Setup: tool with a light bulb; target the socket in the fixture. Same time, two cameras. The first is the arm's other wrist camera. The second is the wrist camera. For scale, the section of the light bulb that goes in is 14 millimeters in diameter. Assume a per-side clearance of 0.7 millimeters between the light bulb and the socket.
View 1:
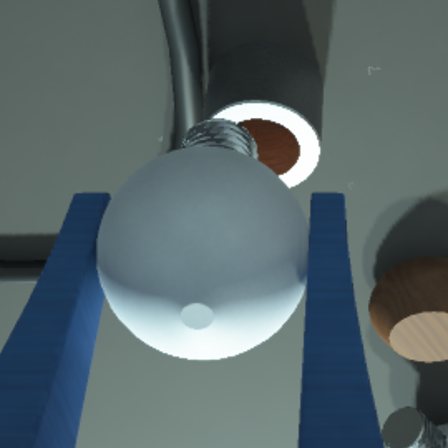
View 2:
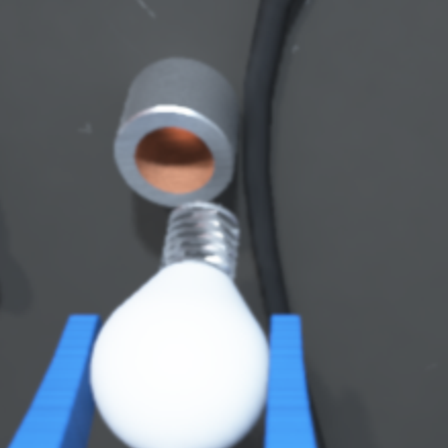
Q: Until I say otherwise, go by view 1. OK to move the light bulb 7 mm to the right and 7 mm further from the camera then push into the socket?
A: Not yet. Tilt the light bulb's tail end 15 degrees further from the camera, pivoting on its leading end. Then make that move, and guide it straight in.
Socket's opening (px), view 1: [259, 149]
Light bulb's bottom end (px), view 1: [219, 151]
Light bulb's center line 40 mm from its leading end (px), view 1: [201, 283]
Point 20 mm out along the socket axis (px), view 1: [252, 226]
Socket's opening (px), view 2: [174, 161]
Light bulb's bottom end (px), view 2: [205, 221]
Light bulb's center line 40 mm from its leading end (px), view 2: [177, 413]
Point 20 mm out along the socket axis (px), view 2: [161, 227]
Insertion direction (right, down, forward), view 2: [0.00, -0.74, 0.67]
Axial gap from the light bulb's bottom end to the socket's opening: 9 mm
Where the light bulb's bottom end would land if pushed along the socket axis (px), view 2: [208, 193]
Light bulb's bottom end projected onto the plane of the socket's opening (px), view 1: [224, 118]
